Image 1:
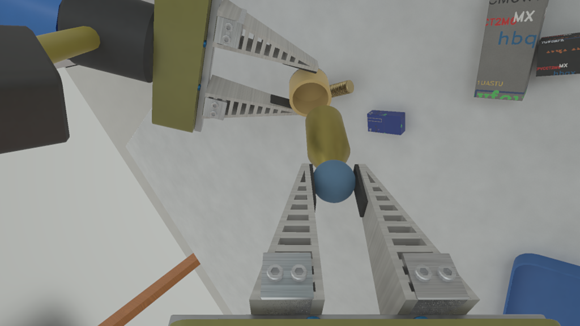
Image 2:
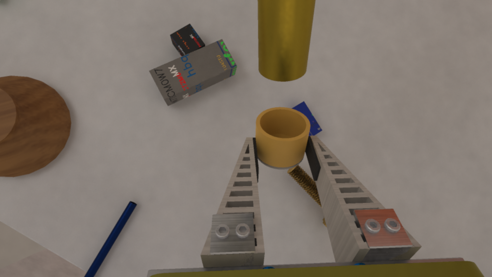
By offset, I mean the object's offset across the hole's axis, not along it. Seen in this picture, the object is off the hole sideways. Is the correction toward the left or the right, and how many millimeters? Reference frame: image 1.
Toward the left, 7 mm
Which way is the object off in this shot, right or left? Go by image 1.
It's off to the right.
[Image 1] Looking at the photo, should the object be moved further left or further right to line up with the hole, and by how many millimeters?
Further left, 7 mm
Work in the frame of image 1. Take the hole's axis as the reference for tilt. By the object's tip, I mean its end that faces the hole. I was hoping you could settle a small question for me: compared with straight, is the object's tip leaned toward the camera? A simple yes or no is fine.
No
